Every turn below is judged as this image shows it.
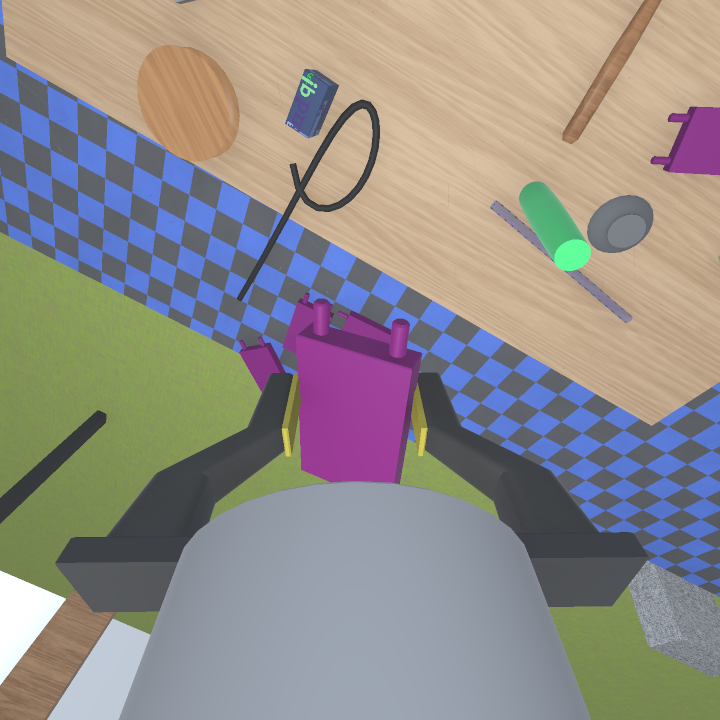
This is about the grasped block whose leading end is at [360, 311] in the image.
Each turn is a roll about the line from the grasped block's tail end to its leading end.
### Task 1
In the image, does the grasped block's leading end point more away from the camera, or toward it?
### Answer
Toward
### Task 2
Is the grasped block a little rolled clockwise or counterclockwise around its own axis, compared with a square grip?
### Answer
Clockwise
